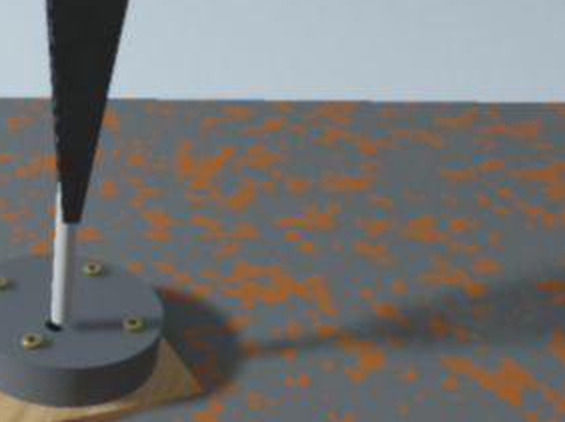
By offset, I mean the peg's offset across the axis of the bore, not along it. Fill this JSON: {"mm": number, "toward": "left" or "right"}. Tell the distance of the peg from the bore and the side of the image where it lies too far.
{"mm": 1.5, "toward": "right"}

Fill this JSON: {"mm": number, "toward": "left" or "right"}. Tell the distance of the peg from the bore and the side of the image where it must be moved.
{"mm": 1.5, "toward": "left"}
